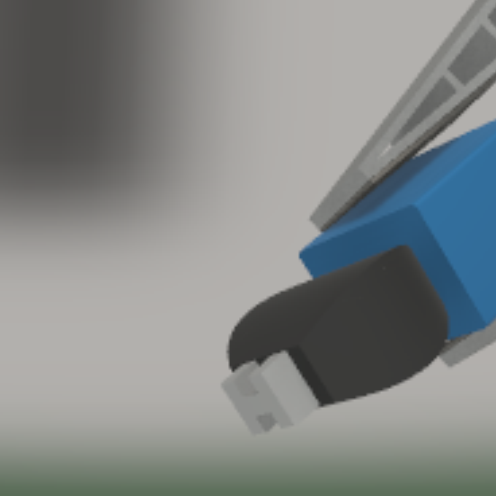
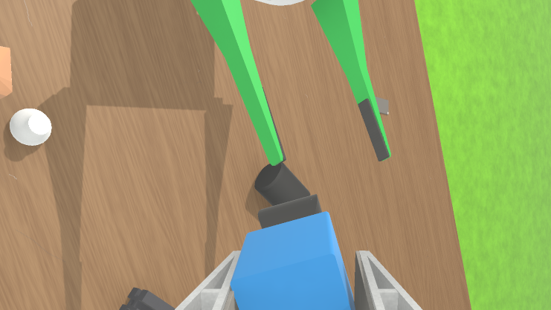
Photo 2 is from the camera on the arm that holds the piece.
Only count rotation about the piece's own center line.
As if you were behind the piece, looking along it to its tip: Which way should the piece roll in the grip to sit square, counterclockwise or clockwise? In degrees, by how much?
16 deg clockwise
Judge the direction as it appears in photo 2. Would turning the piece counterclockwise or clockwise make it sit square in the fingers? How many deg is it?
16 deg clockwise
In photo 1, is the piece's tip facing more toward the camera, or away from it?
Toward
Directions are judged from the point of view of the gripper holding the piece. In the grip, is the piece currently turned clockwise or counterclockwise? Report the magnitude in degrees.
16 deg counterclockwise
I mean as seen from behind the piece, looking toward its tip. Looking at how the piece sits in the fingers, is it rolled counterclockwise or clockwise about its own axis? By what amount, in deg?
16 deg counterclockwise
